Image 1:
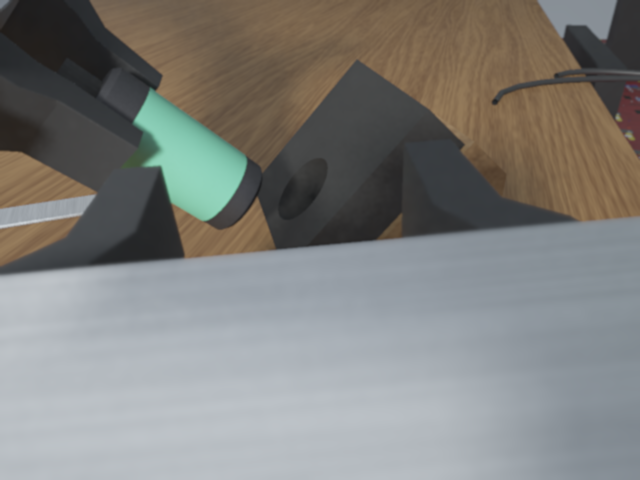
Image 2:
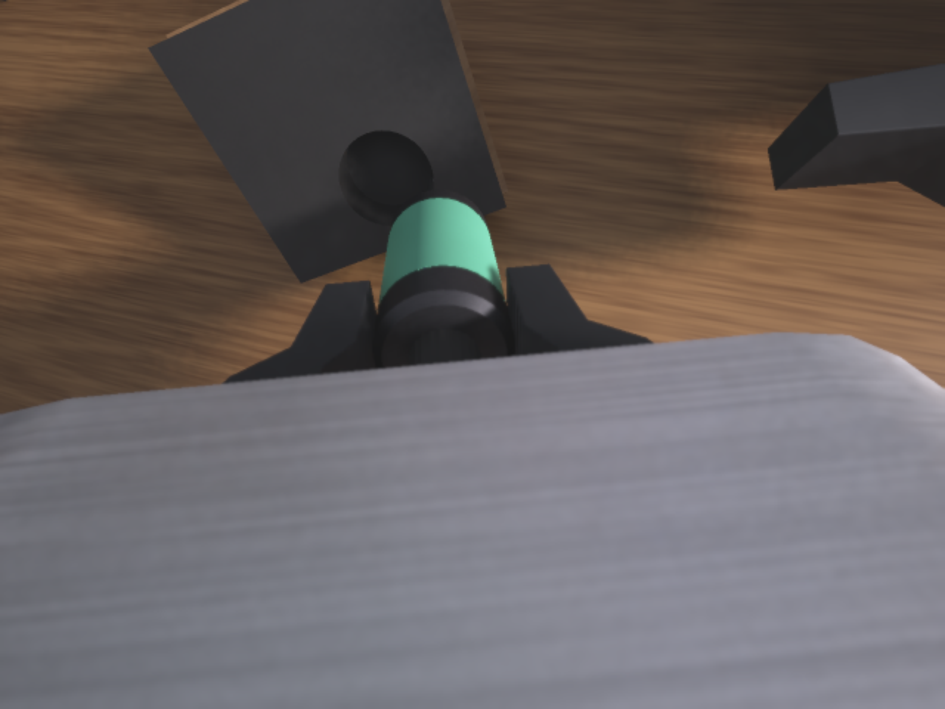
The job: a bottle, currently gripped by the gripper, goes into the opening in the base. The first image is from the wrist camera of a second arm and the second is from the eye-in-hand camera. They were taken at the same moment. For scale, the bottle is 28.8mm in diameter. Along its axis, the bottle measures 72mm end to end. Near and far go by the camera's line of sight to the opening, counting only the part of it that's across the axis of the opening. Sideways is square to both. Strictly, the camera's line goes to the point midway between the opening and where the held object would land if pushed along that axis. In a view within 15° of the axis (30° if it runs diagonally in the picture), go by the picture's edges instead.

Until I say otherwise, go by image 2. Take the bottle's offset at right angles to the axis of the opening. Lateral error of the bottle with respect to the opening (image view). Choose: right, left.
Right

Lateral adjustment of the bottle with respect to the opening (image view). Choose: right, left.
Left

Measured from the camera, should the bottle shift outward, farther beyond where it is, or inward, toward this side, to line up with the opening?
Inward
